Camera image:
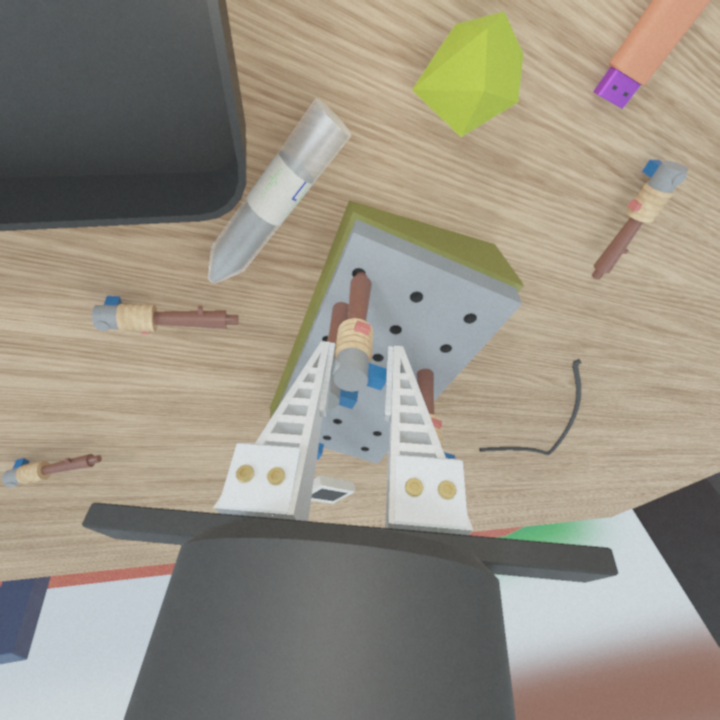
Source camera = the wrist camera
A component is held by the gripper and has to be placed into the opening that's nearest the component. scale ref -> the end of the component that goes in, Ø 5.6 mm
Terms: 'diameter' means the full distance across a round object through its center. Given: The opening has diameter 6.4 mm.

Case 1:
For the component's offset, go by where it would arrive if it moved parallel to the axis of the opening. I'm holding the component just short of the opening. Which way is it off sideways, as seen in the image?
Right.
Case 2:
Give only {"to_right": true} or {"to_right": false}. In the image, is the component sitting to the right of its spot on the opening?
{"to_right": true}
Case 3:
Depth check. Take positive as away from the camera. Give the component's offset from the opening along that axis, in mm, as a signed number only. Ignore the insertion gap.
+1.2
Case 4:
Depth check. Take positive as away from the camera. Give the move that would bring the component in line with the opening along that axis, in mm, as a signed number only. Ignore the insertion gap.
-1.2
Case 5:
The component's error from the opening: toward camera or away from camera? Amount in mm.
Away from camera, 1.2 mm.
